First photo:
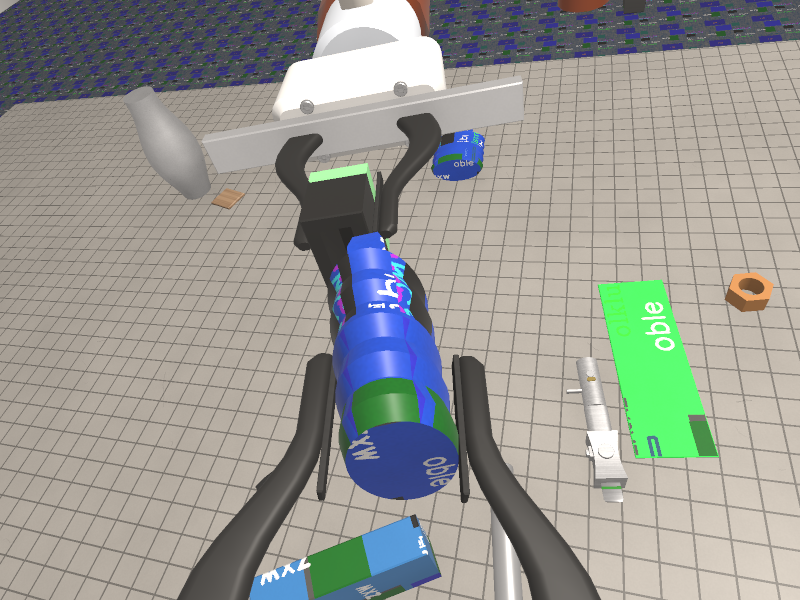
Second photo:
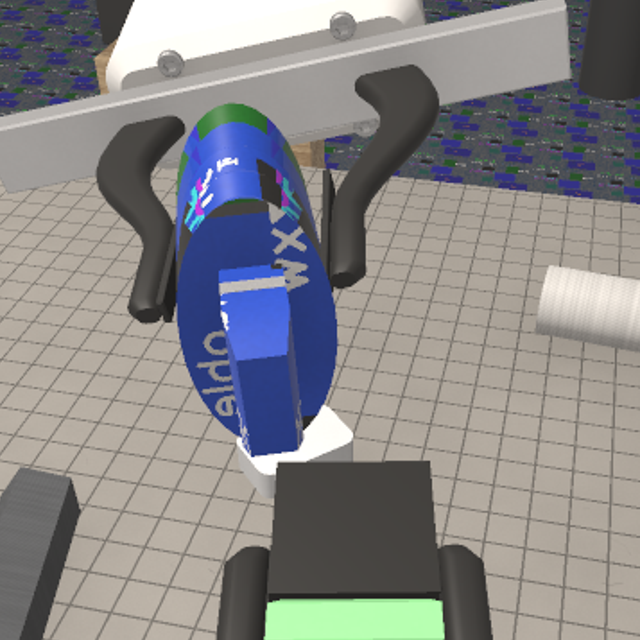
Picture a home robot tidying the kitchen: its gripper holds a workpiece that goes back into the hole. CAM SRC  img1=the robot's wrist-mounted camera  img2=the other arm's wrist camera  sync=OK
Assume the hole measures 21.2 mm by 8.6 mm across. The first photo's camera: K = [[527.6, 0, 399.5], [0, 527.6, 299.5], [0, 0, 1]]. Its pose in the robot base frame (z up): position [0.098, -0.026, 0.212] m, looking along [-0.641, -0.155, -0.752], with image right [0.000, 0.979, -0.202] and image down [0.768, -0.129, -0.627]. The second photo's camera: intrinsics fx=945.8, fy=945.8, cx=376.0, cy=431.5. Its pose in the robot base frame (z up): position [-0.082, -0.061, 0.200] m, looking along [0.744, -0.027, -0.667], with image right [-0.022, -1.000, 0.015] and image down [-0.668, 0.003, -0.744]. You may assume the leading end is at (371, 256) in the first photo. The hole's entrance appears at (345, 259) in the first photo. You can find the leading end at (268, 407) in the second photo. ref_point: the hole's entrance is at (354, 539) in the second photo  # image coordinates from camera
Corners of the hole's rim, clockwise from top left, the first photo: (319, 231), (350, 226), (370, 284), (341, 288)
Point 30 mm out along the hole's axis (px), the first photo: (334, 343)
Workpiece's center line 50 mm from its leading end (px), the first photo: (402, 452)
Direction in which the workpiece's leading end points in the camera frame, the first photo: [-0.15, -0.77, 0.62]
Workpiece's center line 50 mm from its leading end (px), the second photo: (245, 221)
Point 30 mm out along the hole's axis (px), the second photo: (353, 373)
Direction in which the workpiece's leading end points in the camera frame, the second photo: [0.16, 0.63, -0.76]
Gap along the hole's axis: 12.6 mm
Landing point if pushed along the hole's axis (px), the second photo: (262, 485)
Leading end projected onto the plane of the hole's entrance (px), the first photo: (374, 224)

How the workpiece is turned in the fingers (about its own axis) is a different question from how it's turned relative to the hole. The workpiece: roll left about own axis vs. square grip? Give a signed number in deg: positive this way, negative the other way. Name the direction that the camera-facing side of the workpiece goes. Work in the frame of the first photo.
10

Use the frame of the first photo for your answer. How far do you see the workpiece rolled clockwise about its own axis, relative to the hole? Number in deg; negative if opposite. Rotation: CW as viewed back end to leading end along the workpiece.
2

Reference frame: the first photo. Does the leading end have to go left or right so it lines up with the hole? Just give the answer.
Left

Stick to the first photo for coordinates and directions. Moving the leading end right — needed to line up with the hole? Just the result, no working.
No

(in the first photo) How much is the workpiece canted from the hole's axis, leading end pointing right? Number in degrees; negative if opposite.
-10

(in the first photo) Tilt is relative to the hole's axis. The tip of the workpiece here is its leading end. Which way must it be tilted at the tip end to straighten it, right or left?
right

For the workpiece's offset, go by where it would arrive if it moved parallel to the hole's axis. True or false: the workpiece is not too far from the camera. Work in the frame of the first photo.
True

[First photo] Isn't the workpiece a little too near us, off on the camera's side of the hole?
Yes

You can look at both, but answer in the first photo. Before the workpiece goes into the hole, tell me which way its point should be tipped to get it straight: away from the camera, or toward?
Away

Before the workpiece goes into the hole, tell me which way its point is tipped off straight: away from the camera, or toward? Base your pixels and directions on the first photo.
Toward
